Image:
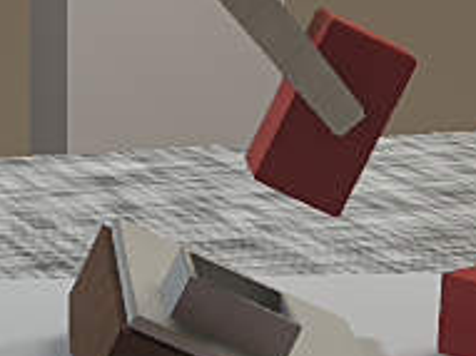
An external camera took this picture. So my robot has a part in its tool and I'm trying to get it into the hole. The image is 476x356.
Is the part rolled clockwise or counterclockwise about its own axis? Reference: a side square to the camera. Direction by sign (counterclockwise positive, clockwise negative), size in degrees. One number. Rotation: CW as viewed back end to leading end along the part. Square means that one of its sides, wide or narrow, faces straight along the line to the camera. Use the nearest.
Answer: +12
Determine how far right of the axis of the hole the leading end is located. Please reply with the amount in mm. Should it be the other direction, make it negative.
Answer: 0
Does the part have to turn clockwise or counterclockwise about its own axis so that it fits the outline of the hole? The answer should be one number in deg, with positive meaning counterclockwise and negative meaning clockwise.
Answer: 0
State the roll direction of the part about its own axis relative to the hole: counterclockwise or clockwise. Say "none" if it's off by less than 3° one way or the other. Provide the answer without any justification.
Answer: none
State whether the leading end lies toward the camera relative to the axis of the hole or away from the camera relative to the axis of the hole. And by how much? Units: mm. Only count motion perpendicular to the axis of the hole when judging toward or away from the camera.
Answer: Unclear from this view: probably between 6 mm toward and 7 mm away. A closer look or another angle would help.
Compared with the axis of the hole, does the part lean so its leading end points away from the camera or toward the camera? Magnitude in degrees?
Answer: 0°
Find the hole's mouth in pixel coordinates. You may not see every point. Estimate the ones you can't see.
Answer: (240, 285)
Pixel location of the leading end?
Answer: (289, 190)
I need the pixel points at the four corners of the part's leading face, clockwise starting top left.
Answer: (246, 163), (321, 198), (333, 217), (255, 180)
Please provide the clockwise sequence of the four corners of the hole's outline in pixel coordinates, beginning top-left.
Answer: (188, 251), (281, 293), (294, 320), (197, 277)
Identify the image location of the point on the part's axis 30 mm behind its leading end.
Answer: (348, 71)
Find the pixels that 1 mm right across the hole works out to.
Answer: 4.3
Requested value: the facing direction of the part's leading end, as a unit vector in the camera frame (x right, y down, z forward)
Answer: [-0.43, 0.86, 0.27]
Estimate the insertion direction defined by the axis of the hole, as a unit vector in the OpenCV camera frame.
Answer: [-0.43, 0.86, 0.27]
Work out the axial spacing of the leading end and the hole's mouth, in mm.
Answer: 25 mm
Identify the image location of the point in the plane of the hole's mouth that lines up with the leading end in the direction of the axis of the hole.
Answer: (241, 286)
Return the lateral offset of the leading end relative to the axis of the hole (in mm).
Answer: 0 mm
